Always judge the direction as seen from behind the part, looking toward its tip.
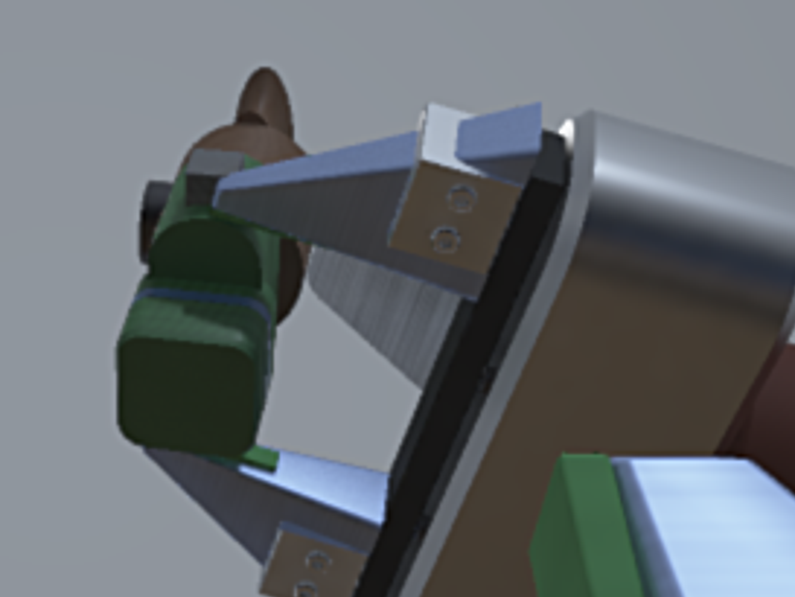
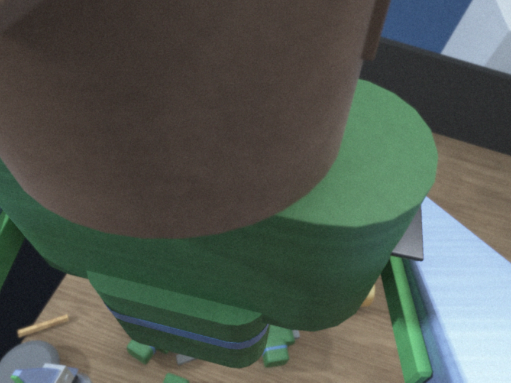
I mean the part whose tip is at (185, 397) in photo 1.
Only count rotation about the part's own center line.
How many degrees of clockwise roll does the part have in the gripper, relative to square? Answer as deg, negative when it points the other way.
13
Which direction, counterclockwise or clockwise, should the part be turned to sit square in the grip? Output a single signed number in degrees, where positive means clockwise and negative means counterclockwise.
-13
